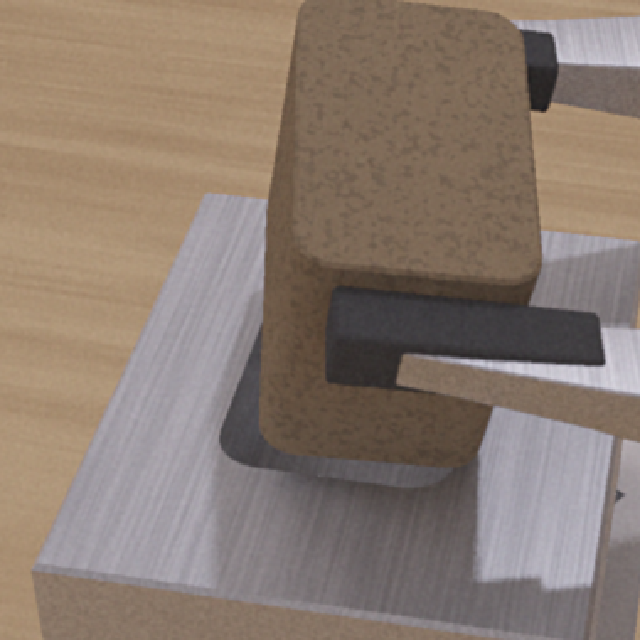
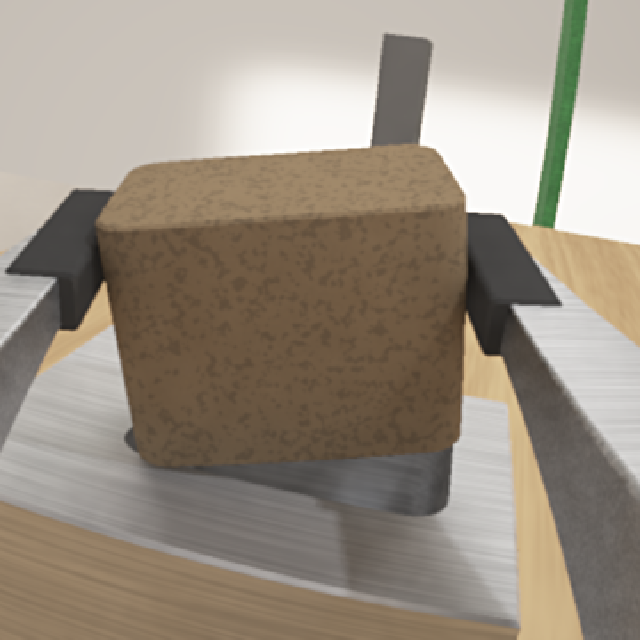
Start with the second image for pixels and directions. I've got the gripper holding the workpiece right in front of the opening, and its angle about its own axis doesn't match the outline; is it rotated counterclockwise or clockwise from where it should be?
It's rotated 13° counterclockwise from where it should be.
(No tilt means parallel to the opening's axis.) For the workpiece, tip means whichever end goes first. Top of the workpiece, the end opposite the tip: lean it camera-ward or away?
Away
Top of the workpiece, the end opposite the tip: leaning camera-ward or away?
Camera-ward
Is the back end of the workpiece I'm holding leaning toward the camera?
Yes.
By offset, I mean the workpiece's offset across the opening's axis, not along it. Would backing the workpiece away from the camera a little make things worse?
No
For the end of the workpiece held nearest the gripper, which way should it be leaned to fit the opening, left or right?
right
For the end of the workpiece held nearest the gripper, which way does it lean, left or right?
left
